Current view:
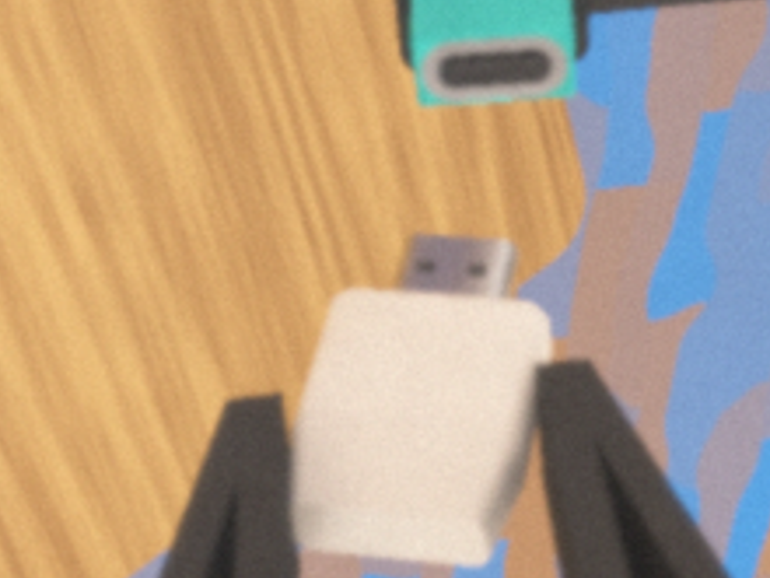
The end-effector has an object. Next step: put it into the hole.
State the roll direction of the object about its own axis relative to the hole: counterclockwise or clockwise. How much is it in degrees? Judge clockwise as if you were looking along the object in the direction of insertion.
0°
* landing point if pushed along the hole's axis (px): (461, 146)
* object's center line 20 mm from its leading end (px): (404, 474)
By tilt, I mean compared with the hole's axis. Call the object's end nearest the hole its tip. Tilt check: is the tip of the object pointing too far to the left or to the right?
right
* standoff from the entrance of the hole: 13.3 mm
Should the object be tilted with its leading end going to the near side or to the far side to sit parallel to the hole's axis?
far side
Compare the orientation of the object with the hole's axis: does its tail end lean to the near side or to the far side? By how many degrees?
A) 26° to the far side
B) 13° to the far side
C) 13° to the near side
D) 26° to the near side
B
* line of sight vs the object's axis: 48°
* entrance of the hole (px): (494, 68)
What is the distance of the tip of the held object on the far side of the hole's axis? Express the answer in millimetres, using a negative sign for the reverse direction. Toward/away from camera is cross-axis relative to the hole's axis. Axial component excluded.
6.7
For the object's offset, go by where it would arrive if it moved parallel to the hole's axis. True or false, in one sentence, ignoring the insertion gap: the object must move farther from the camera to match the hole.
False, it must not move farther from the camera.
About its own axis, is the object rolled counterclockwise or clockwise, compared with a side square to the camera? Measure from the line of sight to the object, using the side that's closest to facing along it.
counterclockwise
